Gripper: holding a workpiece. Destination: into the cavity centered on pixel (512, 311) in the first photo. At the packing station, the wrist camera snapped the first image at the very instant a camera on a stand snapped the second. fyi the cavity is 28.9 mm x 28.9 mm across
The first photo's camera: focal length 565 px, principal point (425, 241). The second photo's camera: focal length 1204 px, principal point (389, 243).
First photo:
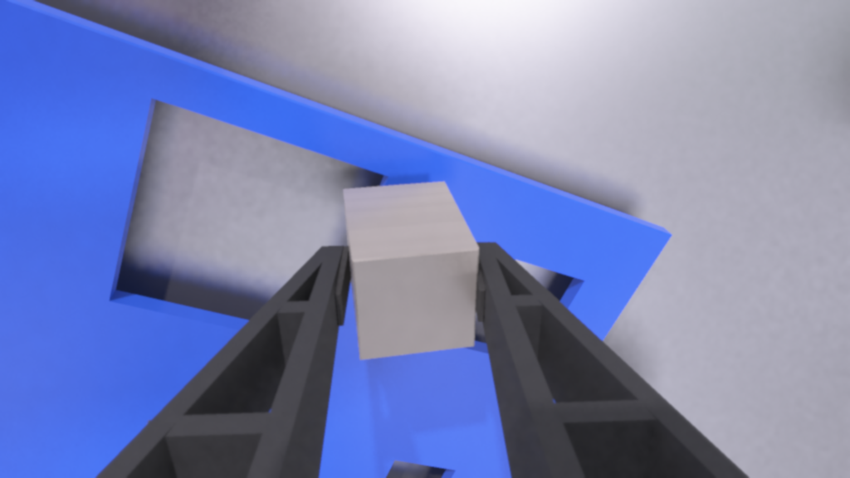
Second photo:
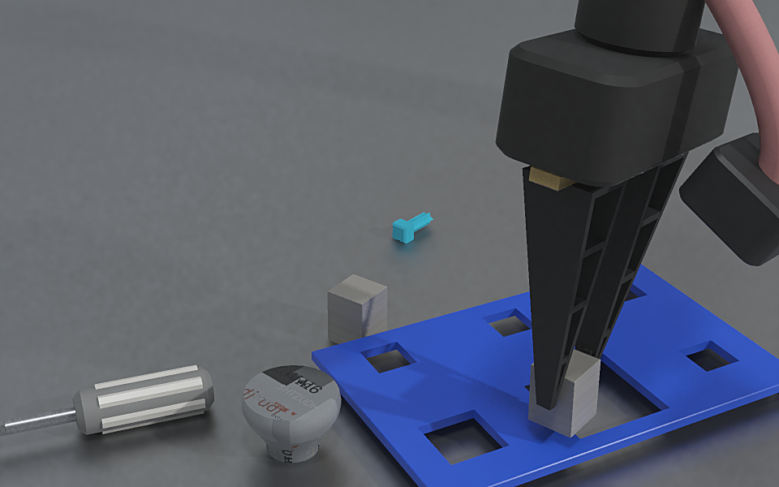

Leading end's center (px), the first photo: (395, 229)
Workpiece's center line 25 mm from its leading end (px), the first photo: (414, 294)
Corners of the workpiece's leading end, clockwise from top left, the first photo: (342, 188), (444, 180), (443, 266), (350, 275)
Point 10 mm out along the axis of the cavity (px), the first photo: (523, 335)
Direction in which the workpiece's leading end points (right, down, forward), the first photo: [-0.18, -0.49, 0.86]
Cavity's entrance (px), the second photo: (463, 436)
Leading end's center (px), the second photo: (562, 417)
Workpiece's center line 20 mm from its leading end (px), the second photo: (564, 378)
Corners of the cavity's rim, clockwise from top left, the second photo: (417, 427), (474, 409), (509, 445), (451, 465)
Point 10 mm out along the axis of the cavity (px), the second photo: (464, 417)
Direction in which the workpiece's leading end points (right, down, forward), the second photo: [0.02, 0.88, 0.48]
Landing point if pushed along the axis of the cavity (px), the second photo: (560, 430)
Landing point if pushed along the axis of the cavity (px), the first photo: (392, 215)
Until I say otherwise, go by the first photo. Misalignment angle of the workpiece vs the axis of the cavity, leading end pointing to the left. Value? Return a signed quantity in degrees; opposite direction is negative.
+1
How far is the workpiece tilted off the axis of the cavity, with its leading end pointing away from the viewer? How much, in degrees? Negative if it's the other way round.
-1
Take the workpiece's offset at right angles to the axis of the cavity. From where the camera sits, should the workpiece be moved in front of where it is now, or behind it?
behind
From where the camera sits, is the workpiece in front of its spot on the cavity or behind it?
in front
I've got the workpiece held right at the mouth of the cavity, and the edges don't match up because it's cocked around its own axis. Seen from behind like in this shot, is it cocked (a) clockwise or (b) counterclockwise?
b
